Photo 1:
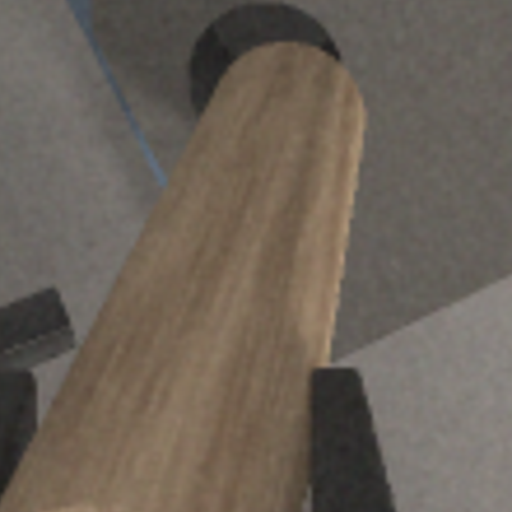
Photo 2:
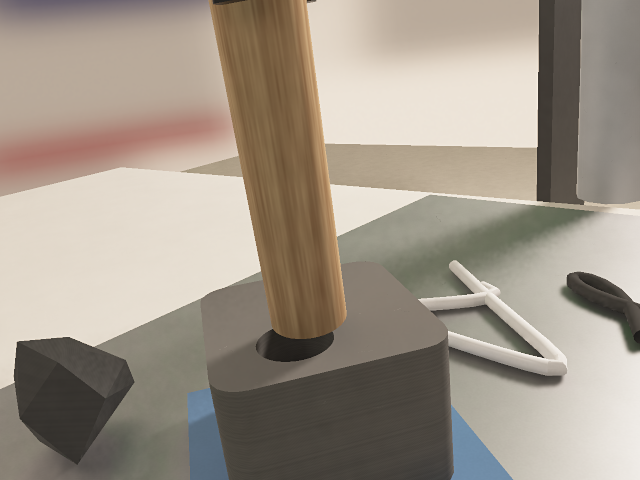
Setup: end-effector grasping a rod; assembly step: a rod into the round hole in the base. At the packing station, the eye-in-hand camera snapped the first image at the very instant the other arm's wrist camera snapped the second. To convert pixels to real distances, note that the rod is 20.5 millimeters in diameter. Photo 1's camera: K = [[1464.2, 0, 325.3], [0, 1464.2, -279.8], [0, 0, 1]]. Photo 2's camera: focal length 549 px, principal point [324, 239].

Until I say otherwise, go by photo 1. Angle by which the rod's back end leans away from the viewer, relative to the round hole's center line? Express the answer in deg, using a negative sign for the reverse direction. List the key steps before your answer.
Tip at [287, 118]
50 mm back along its center line: [236, 274]
If it were straight, that would be at [280, 274]
The difference has a component of 3.7 px away from the viewer
At about 10.03 px/mm, that's 3.7 / 10.03 = 0.4 mm
Its back end leans asin(0.4 / 50) = 0° that way
Answer: 0

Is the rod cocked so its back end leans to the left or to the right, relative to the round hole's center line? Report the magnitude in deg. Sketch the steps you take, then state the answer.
Tip at [287, 118]
50 mm back along its center line: [236, 274]
If it were straight, that would be at [280, 274]
The difference has a component of 44.3 px to the left
At about 10.17 px/mm, that's 44.3 / 10.17 = 4.4 mm
Its back end leans asin(4.4 / 50) = 5° that way, so its tip points to the right
Answer: 5 degrees left

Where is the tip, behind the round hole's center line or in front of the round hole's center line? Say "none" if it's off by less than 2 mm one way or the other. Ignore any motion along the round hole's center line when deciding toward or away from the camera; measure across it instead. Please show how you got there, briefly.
Photo 1: tip at [287, 118], round hole at [265, 78]
Photo 2: tip at [308, 317], round hole at [294, 340]
Let g be the gap along the axis, d the offset away from photo 1's camera, and s the offset to the right in photo 1
s ≈ 3.4 mm
In photo 1 it looks 4.8 mm out along the axis: 0.27 g + 0.96 d - 0.03 s = 4.8
In photo 2 it looks 5.6 mm out along the axis: 0.88 g - 0.19 d + 0.44 s = 5.6
Solving: g = 5.4 mm, d = 3.6 mm
Answer: behind

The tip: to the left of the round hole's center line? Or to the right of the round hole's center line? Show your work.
Tip at [287, 118], round hole at [265, 78]
Gap along the axis ≈ 5.4 mm
Pushed straight in, it lands at [288, 106]
Its miss has a component of 24.9 px to the right
Scale that way ≈ 7.35 px/mm
Offset = 24.9 / 7.35 = 3.4 mm
Answer: right

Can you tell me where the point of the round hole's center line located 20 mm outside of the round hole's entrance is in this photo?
[260, 124]

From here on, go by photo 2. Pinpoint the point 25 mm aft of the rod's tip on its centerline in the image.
[295, 232]

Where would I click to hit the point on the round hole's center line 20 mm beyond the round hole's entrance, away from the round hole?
[285, 272]

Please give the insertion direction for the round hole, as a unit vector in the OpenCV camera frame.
[0.11, 0.94, 0.32]

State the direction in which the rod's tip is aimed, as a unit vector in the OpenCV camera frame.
[0.13, 0.91, 0.40]

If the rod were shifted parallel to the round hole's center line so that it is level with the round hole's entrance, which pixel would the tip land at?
[311, 335]
